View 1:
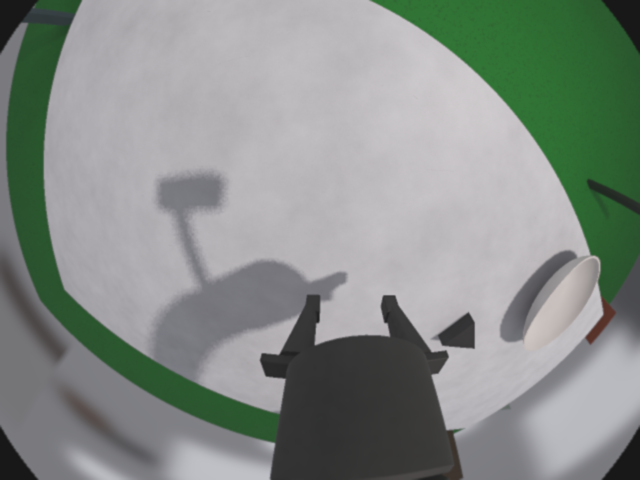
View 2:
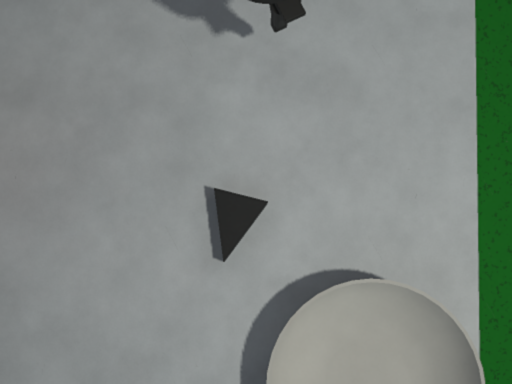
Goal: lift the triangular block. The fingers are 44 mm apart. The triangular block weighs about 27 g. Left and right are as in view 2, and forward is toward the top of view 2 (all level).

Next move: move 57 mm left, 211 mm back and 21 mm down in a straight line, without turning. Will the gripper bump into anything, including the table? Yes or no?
No
